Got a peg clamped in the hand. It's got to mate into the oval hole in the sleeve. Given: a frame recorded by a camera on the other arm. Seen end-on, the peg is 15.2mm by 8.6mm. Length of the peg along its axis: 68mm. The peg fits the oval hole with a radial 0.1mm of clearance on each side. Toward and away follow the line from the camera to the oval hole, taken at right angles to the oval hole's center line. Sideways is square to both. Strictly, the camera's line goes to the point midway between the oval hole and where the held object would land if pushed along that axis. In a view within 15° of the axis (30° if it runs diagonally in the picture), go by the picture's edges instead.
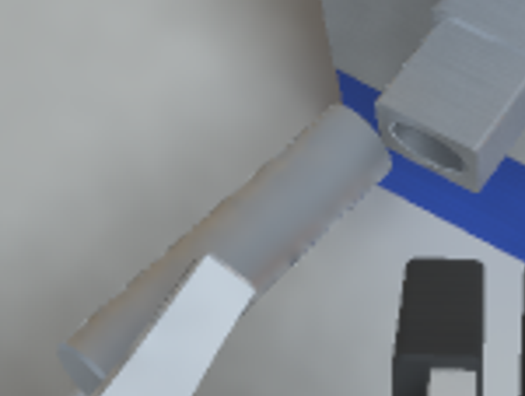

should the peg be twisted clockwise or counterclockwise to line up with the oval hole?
counterclockwise
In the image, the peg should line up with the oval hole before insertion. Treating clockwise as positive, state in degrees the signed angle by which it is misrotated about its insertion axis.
+32°
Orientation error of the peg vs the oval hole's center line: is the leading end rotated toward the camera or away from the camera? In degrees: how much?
away, 16 degrees
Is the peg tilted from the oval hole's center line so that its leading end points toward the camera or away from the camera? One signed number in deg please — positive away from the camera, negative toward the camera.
16
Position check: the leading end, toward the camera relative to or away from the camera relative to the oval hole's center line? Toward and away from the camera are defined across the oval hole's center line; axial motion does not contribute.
away
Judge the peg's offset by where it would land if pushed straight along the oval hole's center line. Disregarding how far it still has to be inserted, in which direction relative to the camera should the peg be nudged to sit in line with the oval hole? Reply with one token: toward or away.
toward
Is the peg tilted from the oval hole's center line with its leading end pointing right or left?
right
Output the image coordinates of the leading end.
(362, 137)
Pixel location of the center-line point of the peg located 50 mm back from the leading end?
(175, 309)
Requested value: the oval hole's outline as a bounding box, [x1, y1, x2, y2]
[389, 124, 465, 171]
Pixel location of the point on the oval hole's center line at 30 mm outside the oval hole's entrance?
(327, 281)
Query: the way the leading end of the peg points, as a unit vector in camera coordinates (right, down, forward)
[0.51, -0.57, 0.64]
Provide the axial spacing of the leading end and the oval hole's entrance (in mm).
3.1 mm
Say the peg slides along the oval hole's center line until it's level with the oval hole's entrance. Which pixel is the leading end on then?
(372, 124)
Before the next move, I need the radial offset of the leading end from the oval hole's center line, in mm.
11.6 mm
